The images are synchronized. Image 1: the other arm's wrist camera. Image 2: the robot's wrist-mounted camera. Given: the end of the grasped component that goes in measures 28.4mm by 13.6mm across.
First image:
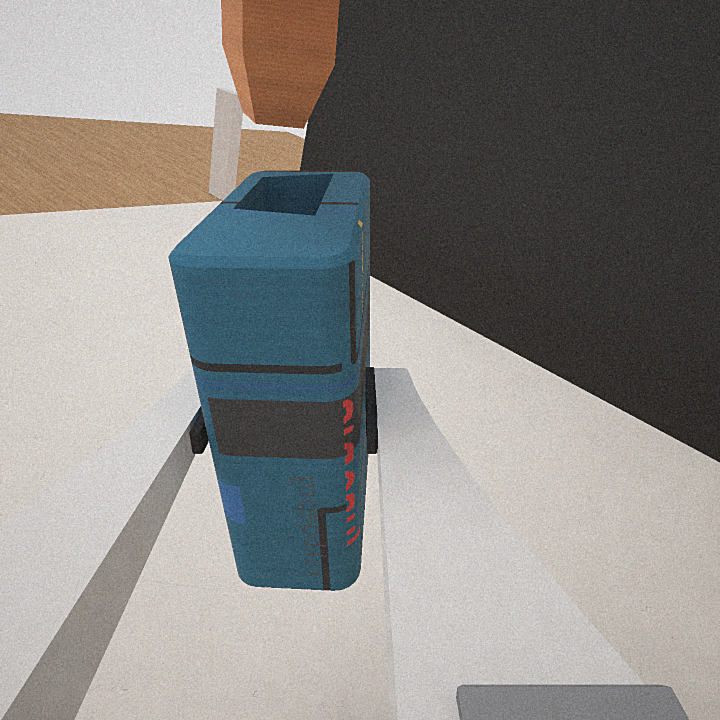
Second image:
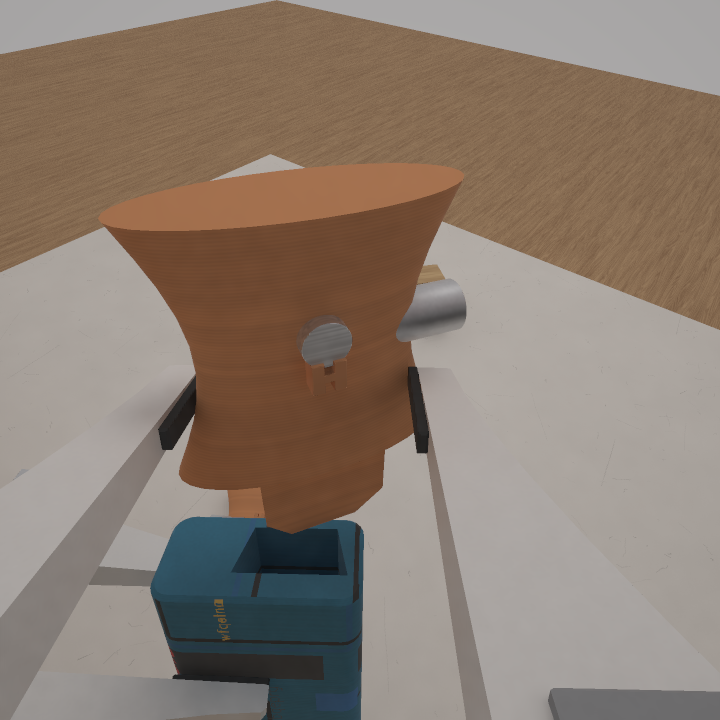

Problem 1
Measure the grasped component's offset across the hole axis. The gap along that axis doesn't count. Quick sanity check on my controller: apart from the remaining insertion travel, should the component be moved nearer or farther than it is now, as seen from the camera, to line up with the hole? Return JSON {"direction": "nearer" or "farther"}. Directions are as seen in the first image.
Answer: {"direction": "nearer"}

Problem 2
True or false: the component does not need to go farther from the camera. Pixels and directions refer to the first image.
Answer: True

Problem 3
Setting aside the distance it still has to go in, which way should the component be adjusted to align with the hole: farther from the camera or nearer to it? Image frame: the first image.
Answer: Nearer

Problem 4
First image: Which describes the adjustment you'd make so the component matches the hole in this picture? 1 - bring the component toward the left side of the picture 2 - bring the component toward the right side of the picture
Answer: 2

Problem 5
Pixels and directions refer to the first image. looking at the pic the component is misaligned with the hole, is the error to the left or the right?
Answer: to the left

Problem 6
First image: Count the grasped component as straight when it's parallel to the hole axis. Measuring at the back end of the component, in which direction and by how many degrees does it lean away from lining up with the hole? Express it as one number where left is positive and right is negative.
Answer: -6.8°

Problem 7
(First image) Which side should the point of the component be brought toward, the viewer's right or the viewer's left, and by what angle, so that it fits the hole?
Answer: The viewer's right, 6.8°
